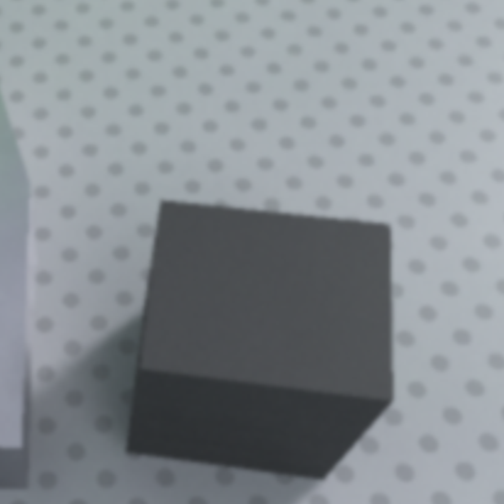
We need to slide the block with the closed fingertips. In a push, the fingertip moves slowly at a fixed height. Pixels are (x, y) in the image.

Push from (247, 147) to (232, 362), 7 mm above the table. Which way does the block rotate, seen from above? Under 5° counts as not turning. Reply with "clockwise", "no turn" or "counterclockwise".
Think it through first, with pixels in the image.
In the image, it goes mostly down.
The center of mass is at (246, 348). Projected to the push's height, it's at (233, 379).
The push's line passes through the center of mass.
Pushing down, through the center of mass, slides it with almost no turn.
Answer: no turn
